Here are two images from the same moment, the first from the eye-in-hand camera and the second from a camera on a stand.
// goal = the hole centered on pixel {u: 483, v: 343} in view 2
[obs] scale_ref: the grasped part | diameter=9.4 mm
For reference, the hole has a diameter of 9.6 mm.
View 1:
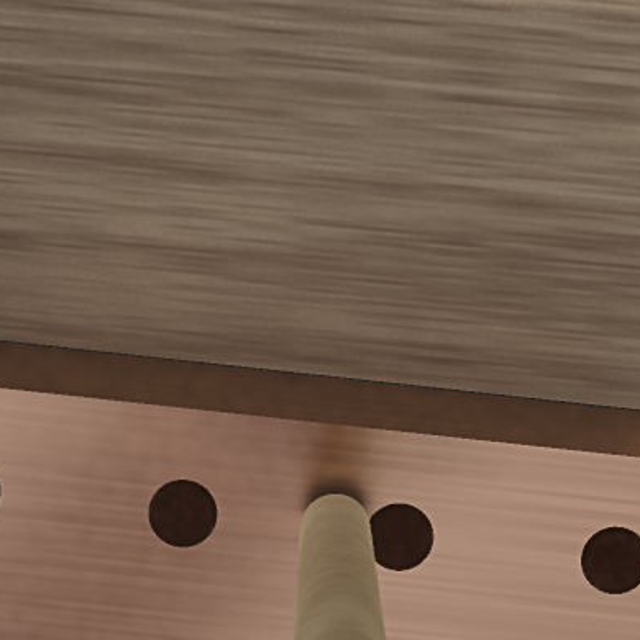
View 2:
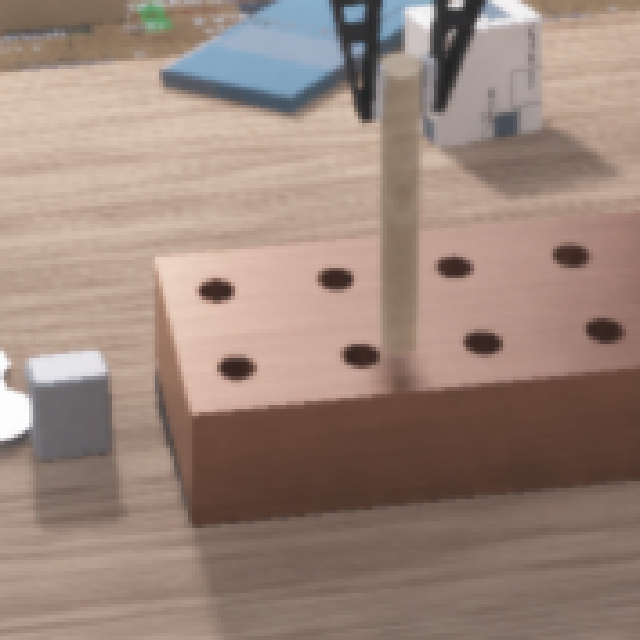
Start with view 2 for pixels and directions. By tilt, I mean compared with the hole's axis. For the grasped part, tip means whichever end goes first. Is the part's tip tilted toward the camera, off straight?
No.
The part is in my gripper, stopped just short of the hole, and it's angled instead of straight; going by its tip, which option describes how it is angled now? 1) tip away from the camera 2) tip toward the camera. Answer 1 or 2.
1
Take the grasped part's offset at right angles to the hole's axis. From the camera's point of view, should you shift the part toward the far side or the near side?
The far side
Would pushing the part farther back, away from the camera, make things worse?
No
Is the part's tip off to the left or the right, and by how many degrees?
The right, 1.7°
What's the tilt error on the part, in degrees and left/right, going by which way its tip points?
1.7° right
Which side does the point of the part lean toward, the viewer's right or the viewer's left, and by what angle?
The viewer's right, 1.7°
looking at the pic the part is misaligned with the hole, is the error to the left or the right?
to the left
